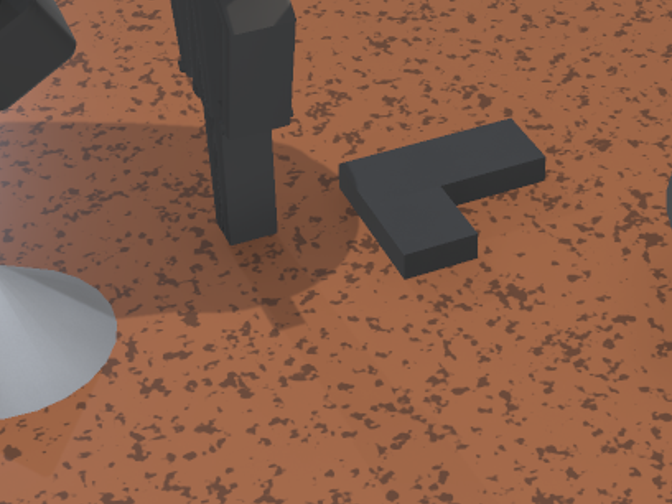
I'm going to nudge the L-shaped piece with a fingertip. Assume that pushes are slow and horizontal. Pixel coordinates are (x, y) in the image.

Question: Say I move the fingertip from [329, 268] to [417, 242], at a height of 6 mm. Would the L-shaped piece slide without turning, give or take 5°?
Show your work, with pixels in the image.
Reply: In the image, it goes mostly right.
The center of mass is at [436, 189].
The push's line passes below the center of mass.
Pushing right, below the center of mass, turns it counterclockwise.
Answer: No.
